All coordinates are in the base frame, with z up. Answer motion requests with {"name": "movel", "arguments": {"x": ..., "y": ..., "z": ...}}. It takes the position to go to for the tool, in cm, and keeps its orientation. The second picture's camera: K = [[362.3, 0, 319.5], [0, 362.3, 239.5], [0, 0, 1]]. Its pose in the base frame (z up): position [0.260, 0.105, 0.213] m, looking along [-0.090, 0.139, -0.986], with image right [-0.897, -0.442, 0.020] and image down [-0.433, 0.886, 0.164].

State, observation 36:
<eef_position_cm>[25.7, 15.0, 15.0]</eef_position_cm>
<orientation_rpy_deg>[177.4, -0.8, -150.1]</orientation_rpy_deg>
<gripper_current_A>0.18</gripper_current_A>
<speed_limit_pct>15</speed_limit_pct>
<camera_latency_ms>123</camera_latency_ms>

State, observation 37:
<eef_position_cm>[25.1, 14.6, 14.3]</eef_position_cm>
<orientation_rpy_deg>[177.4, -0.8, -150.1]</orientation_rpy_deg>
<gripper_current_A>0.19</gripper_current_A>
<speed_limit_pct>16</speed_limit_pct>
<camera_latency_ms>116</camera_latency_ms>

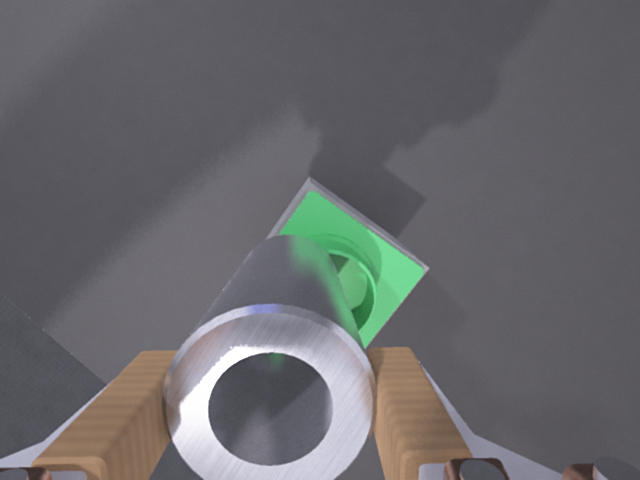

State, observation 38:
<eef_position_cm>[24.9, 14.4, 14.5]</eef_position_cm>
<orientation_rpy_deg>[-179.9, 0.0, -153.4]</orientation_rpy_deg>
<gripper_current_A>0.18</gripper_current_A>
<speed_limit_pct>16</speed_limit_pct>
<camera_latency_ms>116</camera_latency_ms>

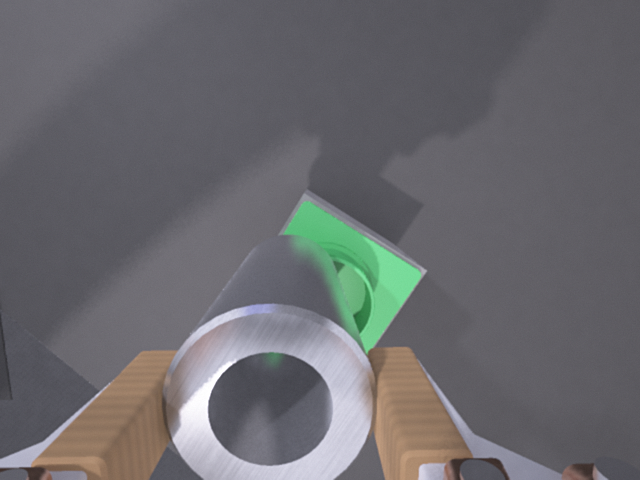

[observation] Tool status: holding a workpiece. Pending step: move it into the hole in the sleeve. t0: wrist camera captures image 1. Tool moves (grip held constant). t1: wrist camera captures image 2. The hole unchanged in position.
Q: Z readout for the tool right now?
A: 14.5 cm
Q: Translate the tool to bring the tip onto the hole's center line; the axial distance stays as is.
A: {"name": "movel", "arguments": {"x": 23.2, "y": 14.8, "z": 14.5}}
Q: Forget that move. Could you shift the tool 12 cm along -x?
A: {"name": "movel", "arguments": {"x": 12.9, "y": 14.4, "z": 14.5}}
